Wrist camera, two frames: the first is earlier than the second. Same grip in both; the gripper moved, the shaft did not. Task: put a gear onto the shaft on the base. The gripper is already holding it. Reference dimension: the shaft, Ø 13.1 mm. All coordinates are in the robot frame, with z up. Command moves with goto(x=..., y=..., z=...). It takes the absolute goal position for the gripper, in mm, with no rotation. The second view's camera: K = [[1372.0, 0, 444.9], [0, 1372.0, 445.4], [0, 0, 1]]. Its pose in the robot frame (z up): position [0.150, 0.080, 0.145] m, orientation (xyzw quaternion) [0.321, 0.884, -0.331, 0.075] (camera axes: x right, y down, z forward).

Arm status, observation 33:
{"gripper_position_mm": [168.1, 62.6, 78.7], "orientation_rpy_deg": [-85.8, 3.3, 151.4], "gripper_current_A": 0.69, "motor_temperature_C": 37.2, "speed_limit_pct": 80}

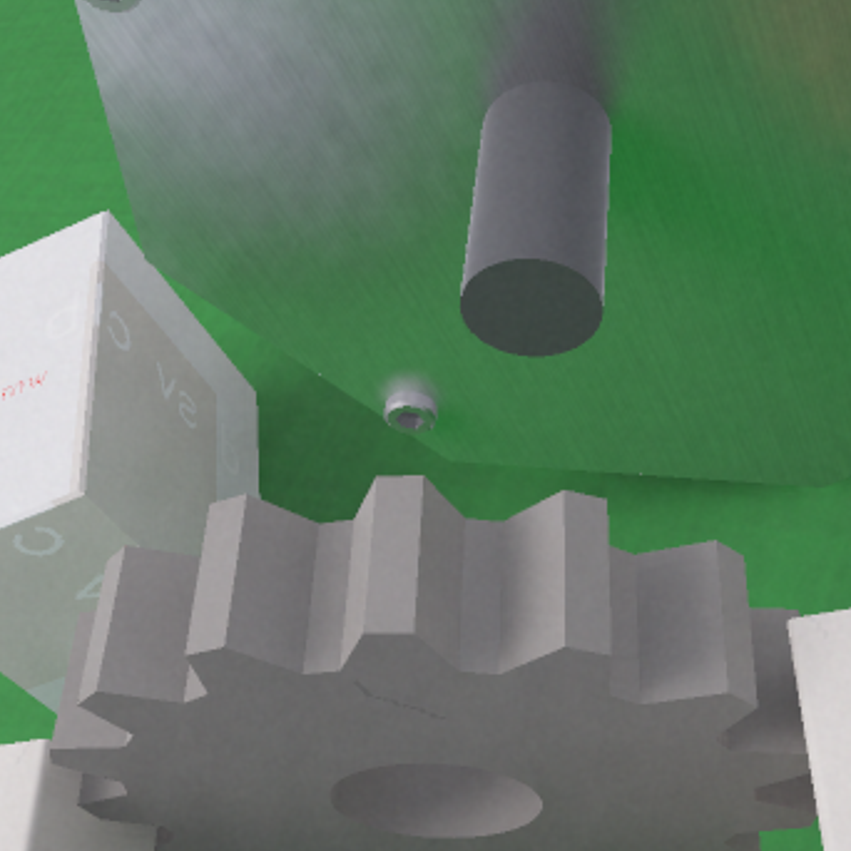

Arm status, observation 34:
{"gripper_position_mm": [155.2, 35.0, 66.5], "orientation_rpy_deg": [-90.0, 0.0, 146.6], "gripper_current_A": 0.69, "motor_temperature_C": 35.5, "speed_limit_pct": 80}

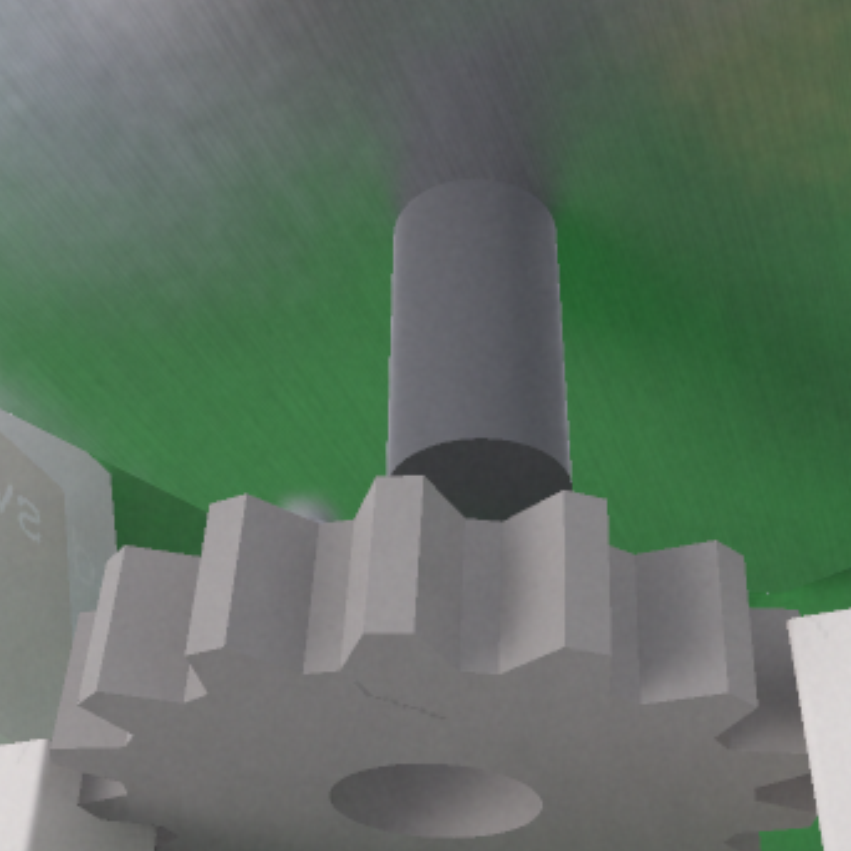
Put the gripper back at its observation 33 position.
goto(x=168.1, y=62.6, z=78.7)
